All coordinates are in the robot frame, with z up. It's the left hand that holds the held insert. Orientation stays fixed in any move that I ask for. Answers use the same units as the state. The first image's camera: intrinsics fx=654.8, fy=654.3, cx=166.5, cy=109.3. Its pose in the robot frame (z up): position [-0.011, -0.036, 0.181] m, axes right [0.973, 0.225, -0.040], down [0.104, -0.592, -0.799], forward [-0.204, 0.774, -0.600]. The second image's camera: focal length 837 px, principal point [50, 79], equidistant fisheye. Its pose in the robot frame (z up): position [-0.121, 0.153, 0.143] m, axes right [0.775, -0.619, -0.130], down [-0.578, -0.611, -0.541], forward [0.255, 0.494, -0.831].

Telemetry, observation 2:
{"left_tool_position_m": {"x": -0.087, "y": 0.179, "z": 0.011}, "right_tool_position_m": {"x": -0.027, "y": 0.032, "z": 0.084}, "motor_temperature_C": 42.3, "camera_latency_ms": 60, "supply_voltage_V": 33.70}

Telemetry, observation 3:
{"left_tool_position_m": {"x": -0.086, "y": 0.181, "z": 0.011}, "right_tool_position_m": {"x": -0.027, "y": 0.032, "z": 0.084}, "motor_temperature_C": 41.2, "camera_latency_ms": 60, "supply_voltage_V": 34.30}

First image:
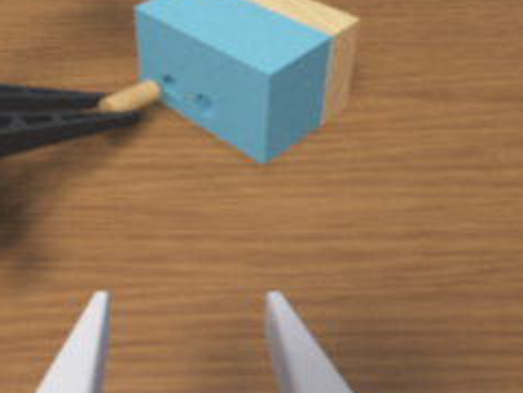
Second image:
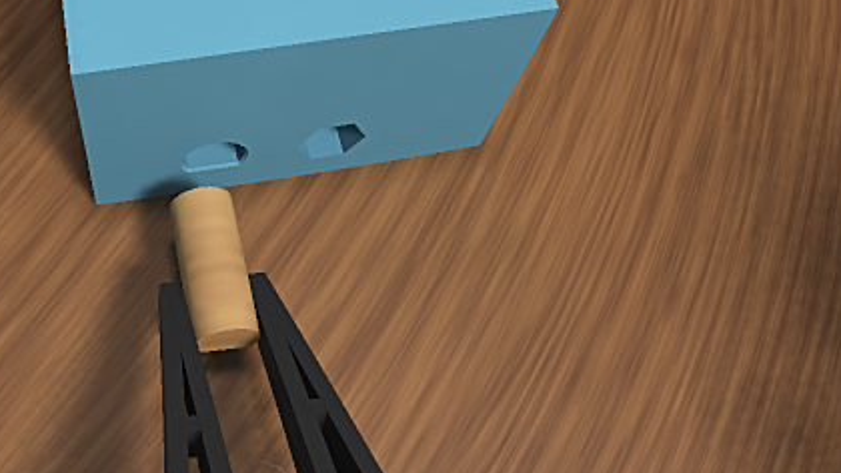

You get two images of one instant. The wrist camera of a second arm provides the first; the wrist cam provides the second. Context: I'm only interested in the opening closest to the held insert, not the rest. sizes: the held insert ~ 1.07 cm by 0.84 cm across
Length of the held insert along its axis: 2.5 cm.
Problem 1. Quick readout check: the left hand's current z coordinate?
0.011 m

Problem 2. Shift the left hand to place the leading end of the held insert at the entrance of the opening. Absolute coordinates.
{"x": -0.078, "y": 0.186, "z": 0.011}

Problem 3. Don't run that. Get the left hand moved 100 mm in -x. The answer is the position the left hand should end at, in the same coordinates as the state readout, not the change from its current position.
{"x": -0.186, "y": 0.181, "z": 0.011}
